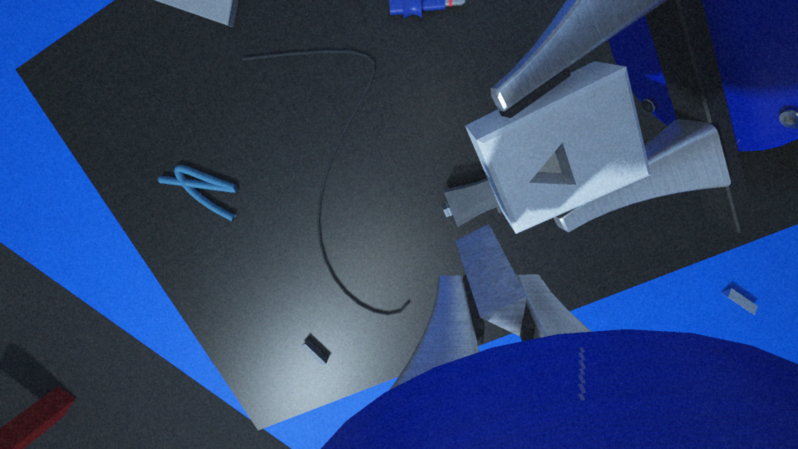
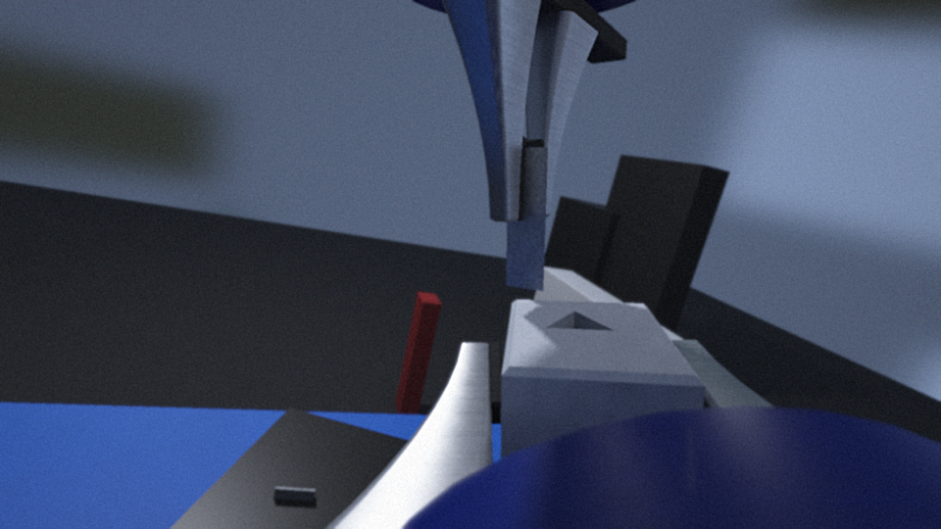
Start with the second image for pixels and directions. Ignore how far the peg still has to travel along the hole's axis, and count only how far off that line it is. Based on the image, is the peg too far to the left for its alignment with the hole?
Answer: Yes
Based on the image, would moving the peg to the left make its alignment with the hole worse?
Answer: Yes
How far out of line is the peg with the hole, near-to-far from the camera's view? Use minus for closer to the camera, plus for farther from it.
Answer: +23.4 mm
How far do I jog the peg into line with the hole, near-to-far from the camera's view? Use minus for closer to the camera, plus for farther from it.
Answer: -23.4 mm
